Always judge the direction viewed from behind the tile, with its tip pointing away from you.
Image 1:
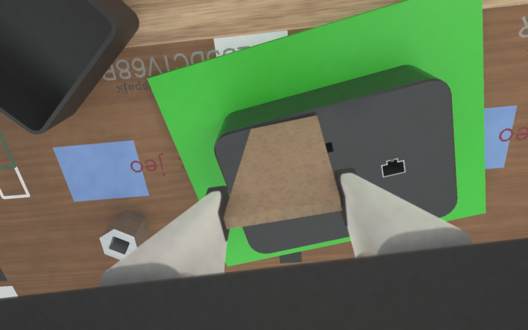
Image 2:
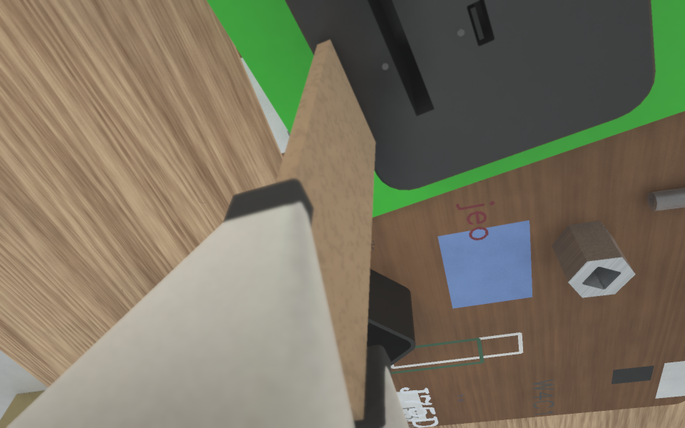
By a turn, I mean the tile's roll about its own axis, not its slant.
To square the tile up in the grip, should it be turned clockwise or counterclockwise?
clockwise
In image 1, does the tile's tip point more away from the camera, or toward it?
away
